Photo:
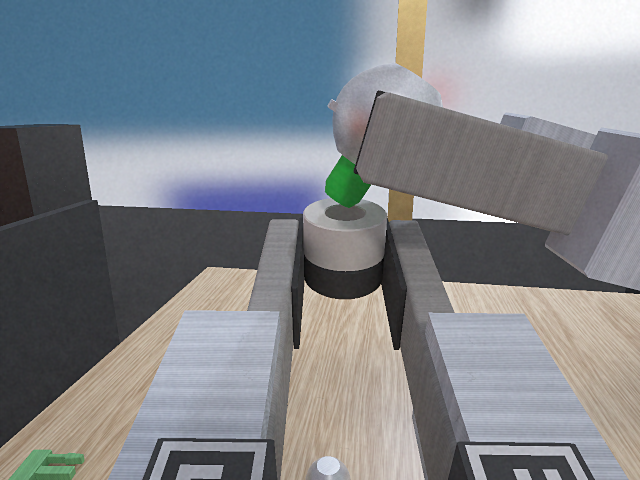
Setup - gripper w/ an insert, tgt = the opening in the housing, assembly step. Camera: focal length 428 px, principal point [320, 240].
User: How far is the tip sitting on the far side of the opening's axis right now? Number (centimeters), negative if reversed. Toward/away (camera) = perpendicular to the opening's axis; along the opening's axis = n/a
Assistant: +0.03
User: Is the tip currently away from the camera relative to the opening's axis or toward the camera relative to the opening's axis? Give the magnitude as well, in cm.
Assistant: 0.03 cm away
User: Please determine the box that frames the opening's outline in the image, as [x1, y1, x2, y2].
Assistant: [325, 204, 365, 220]
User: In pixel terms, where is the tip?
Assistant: [337, 199]
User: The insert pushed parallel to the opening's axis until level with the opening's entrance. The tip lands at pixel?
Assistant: [337, 211]
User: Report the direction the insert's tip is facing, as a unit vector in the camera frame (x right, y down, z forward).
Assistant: [-0.53, 0.80, 0.29]
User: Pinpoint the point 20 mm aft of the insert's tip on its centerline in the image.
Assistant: [375, 141]
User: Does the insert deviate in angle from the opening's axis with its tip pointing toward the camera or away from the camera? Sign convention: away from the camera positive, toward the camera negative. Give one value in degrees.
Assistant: -9
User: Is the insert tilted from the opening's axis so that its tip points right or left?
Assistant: Left
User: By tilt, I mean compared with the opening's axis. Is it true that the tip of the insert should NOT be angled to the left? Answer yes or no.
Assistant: yes
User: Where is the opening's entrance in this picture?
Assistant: [345, 212]
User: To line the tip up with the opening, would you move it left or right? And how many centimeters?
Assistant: 0.23 cm right
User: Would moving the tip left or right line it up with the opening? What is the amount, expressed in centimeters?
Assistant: 0.23 cm right
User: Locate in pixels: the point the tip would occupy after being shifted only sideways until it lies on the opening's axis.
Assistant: [345, 199]
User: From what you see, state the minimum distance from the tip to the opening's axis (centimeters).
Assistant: 0.24
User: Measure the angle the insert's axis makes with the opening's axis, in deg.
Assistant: 33
